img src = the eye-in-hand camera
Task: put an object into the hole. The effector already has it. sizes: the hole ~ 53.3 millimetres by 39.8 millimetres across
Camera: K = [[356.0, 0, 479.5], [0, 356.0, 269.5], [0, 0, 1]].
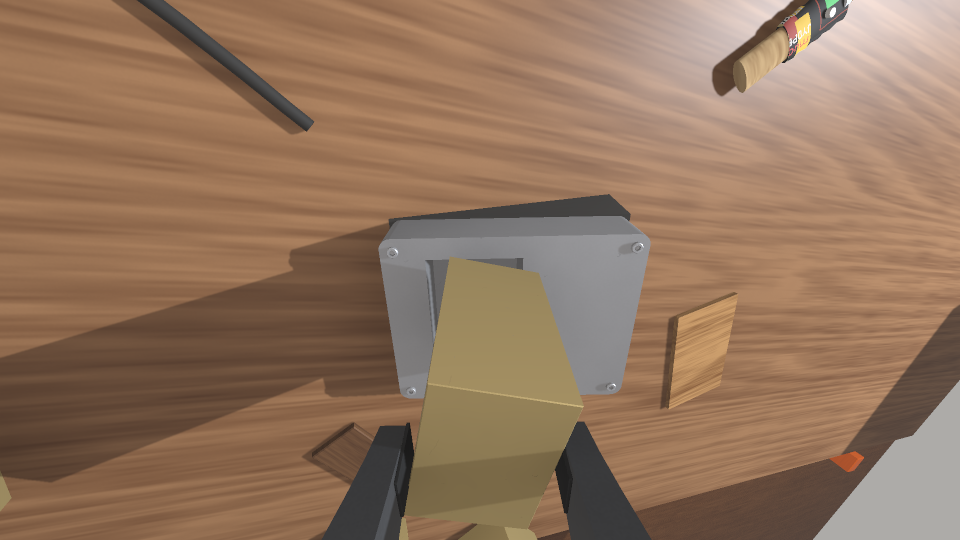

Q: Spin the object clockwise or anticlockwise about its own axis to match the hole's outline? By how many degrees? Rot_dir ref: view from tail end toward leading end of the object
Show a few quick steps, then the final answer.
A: Across its leading end, its midline runs from (440, 309) to (522, 323)
Matched to the hole, that would run from (439, 317) to (524, 315)
So it's rolled about 13° clockwise
Final answer: anticlockwise, 13°

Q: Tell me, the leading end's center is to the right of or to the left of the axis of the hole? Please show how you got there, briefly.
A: Leading end at (481, 316), hole at (475, 314)
Gap along the axis ≈ 7.0 mm
Pushed straight in, it lands at (481, 307)
Its miss has a component of 6.1 px to the right
Scale that way ≈ 2.3 px/mm
Offset = 6.1 / 2.3 = 2.7 mm
Final answer: right

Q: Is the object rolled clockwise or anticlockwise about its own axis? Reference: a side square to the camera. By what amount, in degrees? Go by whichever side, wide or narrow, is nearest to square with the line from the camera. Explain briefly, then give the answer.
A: Across its leading end, its midline runs from (440, 309) to (522, 323)
Square to the camera, that would run from (439, 317) to (524, 315)
So it's rolled about 12° clockwise
Final answer: clockwise, 12°

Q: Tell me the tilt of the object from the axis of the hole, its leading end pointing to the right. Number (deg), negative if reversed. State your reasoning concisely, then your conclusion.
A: Leading end at (481, 316)
50 mm back along its center line: (483, 412)
If it were straight, that would be at (484, 412)
The difference has a component of 1.3 px to the left
At about 3.45 px/mm, that's 1.3 / 3.45 = 0.4 mm
Its tail end leans asin(0.4 / 50) = 0° that way
Final answer: 0

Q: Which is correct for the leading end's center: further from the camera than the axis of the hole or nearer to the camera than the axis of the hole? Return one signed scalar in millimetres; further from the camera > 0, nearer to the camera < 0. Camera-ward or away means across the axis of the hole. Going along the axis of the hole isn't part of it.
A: -3.7

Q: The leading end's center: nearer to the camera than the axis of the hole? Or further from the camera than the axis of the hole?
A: nearer

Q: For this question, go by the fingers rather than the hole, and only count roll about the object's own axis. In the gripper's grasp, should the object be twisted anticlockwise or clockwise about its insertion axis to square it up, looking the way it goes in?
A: Anticlockwise

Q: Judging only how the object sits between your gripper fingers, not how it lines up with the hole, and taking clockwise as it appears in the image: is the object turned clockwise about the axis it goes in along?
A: Yes
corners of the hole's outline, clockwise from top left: (425, 260), (523, 258), (519, 361), (434, 363)
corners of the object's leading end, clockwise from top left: (449, 256), (538, 272), (509, 367), (431, 355)
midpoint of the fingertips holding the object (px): (482, 437)
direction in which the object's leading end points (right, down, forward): [0.00, -0.44, 0.90]
